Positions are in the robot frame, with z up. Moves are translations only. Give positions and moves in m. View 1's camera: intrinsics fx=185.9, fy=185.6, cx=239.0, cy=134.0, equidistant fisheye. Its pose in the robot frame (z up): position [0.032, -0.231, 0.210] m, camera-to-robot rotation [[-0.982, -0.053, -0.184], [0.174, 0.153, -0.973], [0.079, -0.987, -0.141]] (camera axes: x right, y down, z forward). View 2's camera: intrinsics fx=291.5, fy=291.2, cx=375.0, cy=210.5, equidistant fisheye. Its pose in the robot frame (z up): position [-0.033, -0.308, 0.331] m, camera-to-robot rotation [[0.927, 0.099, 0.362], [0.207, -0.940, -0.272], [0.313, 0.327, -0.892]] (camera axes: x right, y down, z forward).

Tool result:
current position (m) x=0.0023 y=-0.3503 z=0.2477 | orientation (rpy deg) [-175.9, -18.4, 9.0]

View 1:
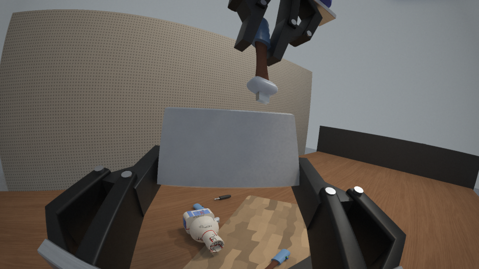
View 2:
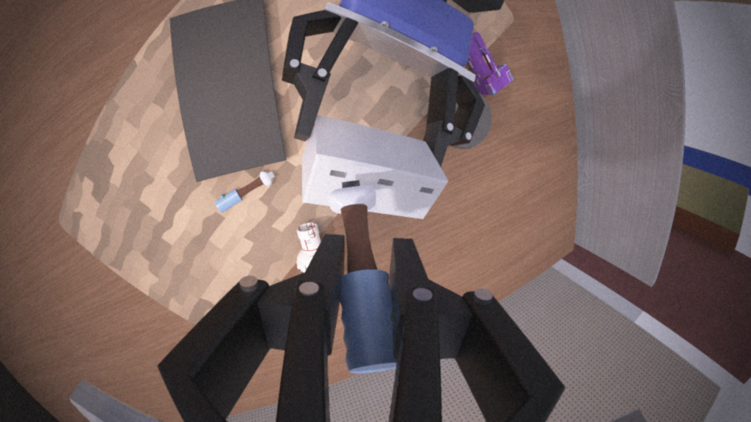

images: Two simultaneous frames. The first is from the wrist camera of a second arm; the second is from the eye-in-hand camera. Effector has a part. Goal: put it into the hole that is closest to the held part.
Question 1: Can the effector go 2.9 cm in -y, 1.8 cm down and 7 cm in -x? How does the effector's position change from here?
x=-0.0700 y=-0.0290 z=-0.0180
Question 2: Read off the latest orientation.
[-175.9, -18.4, 9.0]
